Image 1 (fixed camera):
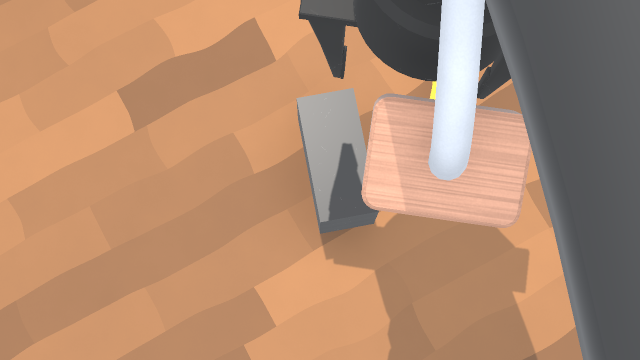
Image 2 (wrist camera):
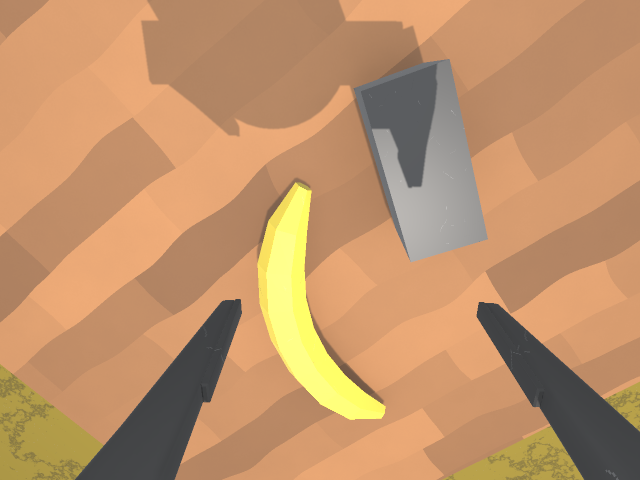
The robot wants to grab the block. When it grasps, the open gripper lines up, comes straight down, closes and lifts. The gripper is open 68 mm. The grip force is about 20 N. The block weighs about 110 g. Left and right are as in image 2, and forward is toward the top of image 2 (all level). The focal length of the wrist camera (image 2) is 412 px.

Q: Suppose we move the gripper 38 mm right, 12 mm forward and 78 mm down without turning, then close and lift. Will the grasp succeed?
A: Yes.

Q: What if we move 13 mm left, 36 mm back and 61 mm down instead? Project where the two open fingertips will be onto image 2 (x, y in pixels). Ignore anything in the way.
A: (243, 304) and (391, 306)

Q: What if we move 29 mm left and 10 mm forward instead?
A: (136, 272) and (378, 275)
